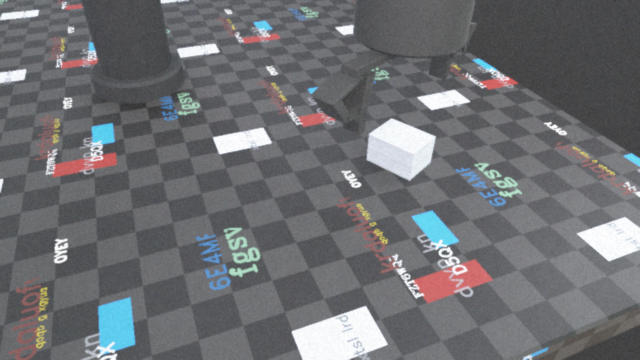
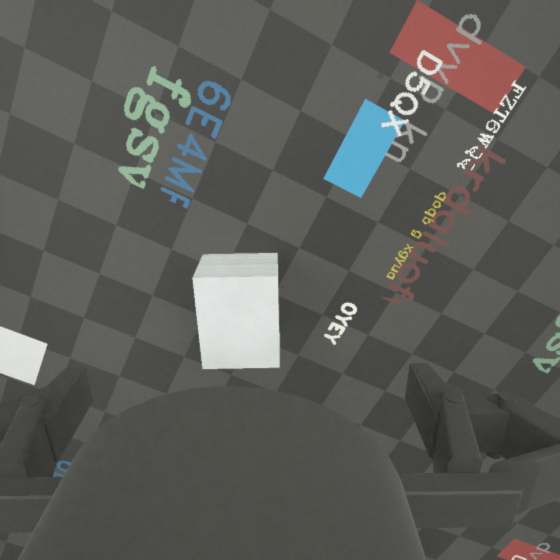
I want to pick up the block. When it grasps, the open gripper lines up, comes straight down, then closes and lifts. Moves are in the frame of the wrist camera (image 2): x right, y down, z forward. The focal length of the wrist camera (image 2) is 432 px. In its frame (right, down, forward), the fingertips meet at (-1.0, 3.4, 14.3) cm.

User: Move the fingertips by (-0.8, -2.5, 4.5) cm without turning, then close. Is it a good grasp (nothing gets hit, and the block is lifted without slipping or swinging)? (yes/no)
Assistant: yes

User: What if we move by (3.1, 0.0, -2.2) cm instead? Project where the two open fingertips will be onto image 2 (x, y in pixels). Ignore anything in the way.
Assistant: (167, 403) and (542, 399)
